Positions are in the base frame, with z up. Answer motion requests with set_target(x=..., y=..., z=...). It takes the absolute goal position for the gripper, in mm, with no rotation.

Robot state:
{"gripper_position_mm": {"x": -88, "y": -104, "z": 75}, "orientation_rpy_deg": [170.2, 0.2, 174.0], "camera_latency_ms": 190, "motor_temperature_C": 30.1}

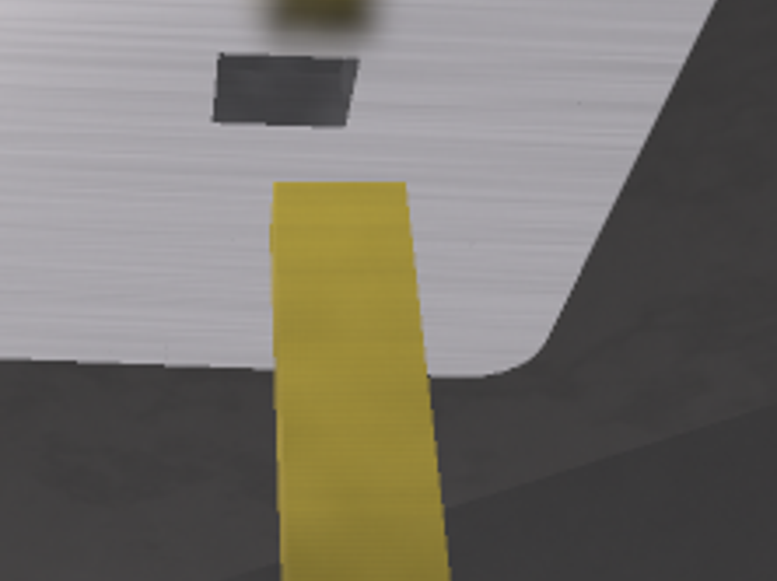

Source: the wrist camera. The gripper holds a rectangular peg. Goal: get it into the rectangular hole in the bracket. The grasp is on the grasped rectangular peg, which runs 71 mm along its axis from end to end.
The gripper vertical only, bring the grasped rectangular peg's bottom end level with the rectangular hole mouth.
set_target(x=-88, y=-104, z=65)
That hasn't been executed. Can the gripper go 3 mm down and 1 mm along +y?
set_target(x=-88, y=-103, z=72)
